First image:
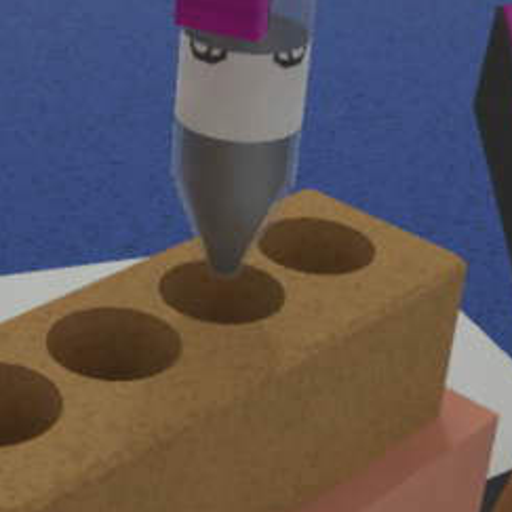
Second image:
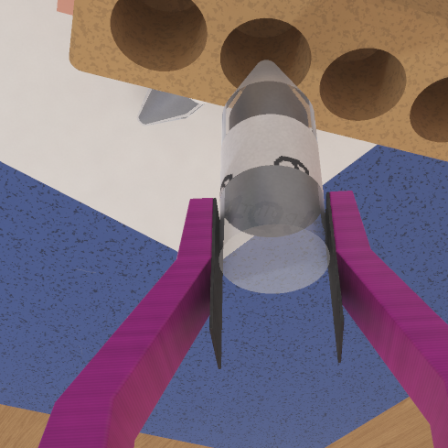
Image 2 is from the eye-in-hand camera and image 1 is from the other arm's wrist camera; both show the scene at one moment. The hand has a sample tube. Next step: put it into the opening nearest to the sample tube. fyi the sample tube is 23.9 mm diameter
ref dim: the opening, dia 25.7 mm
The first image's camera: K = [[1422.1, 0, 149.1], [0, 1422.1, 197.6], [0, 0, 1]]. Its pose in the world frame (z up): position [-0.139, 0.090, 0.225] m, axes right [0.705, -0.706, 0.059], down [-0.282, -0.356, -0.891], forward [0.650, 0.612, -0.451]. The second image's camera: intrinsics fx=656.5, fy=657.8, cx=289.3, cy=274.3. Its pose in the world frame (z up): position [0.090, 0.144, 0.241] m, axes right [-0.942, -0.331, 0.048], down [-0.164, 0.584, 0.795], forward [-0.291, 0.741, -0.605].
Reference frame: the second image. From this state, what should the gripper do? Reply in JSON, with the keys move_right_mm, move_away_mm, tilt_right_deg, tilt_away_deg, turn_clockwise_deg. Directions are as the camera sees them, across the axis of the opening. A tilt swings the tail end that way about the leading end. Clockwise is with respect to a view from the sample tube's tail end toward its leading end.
{"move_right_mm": 0.0, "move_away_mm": 0.0, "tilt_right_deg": 0, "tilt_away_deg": 0, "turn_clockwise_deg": 0}
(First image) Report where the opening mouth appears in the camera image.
(221, 290)
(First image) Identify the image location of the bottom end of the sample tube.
(223, 271)
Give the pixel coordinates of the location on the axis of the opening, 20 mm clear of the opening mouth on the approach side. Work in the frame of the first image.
(230, 202)
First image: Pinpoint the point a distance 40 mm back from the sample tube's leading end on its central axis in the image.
(241, 86)
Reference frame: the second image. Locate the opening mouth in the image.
(265, 59)
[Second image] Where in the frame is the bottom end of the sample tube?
(266, 69)
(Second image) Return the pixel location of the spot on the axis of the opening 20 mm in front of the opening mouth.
(267, 105)
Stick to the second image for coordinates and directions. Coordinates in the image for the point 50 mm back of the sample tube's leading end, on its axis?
(271, 200)
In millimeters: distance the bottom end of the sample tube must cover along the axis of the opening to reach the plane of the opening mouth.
4.4 mm
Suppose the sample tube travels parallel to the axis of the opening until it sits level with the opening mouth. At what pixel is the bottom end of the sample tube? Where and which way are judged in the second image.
(265, 59)
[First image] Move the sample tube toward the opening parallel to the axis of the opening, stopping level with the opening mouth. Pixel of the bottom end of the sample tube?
(221, 290)
